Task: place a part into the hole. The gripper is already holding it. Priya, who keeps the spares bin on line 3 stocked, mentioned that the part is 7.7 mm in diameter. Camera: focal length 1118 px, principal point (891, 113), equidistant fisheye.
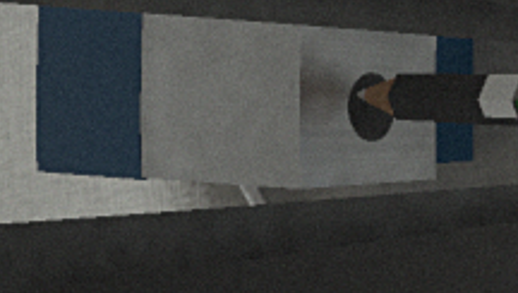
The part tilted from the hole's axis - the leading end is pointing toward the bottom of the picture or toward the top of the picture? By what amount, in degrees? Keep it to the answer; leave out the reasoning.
2 degrees up
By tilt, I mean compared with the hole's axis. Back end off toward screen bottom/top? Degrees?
Toward screen bottom, 2°
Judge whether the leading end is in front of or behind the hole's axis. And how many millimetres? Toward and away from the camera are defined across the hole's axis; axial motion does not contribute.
3.0 mm in front
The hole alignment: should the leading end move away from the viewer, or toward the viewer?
Away
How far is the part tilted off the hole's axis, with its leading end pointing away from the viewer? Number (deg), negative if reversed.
+4
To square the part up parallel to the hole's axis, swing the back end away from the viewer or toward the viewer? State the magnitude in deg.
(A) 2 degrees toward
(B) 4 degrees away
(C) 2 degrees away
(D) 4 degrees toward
B
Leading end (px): (359, 94)
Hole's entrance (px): (371, 107)
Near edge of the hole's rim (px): (347, 107)
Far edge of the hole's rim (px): (395, 106)
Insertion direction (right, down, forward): [-0.95, 0.00, 0.31]
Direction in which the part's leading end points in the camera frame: [-0.93, -0.03, 0.37]
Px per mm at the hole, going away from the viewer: 4.5
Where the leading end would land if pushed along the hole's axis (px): (358, 94)
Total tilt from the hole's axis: 4 degrees
